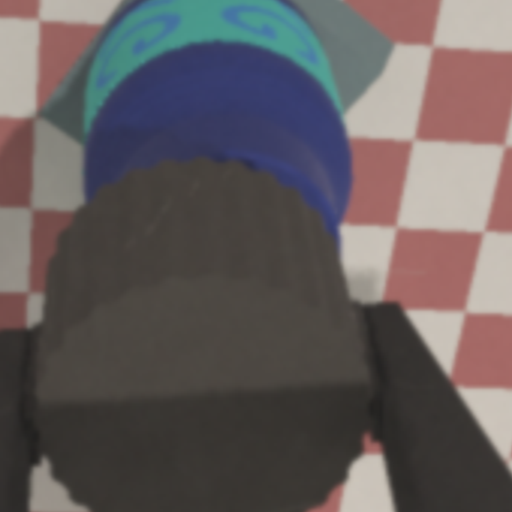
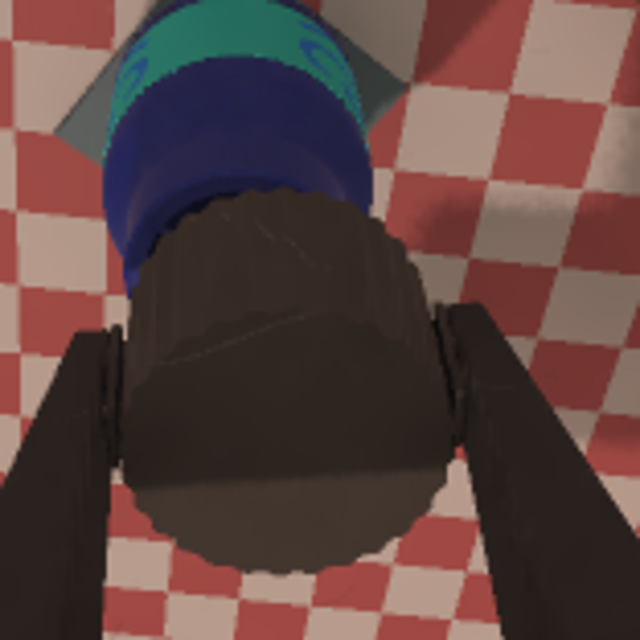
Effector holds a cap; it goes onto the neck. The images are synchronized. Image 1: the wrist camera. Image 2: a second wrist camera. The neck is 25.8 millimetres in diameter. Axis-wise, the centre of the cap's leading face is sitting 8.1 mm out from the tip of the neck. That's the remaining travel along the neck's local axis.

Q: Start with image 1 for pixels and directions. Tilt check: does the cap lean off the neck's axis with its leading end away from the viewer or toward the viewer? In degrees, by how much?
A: 0 degrees
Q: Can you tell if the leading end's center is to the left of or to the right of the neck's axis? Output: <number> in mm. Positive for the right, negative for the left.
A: -3.7
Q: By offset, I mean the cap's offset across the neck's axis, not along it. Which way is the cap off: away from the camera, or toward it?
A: toward
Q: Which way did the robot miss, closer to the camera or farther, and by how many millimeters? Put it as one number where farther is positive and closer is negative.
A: -1.0 mm
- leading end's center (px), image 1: [194, 294]
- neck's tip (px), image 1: [226, 260]
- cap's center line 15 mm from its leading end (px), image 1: [199, 375]
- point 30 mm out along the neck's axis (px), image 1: [243, 423]
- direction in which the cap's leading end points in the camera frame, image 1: [-0.01, -0.62, 0.78]
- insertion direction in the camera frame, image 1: [-0.01, -0.62, 0.78]
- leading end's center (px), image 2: [277, 322]
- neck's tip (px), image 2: [240, 277]
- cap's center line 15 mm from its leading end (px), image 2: [283, 405]
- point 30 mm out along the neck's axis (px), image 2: [245, 443]
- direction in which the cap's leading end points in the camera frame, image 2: [-0.01, -0.62, 0.78]
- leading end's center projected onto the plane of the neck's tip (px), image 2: [274, 282]
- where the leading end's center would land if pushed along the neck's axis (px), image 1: [191, 255]
